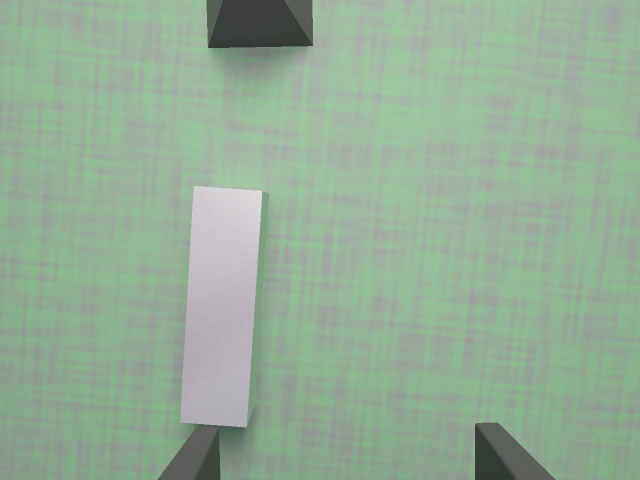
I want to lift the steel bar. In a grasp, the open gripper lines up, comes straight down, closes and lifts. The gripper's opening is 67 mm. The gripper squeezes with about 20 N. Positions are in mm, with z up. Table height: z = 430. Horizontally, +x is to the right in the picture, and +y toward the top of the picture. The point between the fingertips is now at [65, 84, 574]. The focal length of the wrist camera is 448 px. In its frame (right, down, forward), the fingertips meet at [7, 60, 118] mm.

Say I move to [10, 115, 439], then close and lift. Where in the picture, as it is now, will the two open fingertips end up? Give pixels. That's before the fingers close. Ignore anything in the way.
[176, 278] and [295, 276]

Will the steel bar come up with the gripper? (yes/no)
yes

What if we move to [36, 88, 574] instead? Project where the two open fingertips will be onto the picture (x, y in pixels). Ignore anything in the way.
[109, 456] and [364, 452]

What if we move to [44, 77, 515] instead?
[202, 401] and [371, 398]

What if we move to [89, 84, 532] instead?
[312, 403] and [500, 400]
